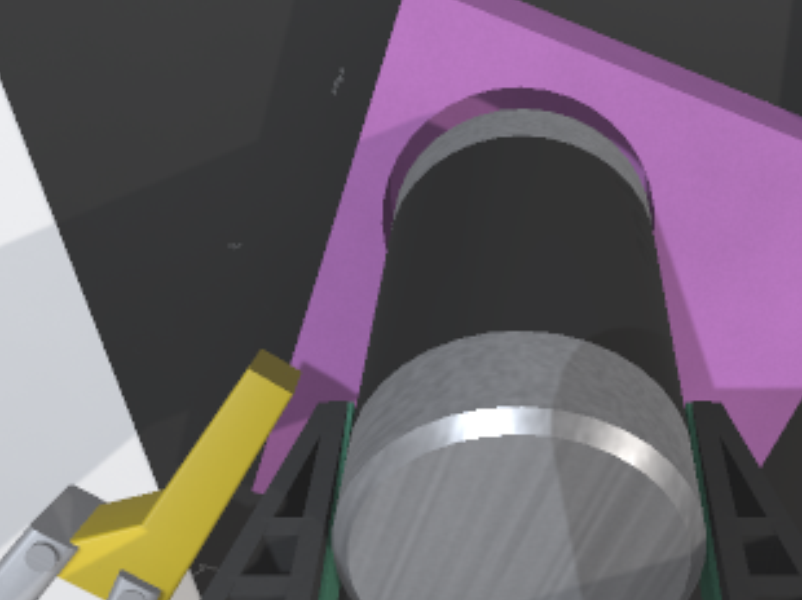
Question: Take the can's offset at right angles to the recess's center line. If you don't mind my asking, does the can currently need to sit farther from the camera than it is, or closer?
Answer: farther
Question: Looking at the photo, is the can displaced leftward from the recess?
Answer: No
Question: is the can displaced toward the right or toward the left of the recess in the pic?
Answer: toward the right
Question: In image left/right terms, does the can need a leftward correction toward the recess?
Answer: Yes
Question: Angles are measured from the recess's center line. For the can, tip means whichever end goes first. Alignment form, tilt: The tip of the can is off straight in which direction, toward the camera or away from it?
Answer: The tip is off straight by 7° toward the camera.
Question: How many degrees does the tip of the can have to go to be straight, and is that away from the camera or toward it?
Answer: 7°, away from the camera
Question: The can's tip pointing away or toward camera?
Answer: toward
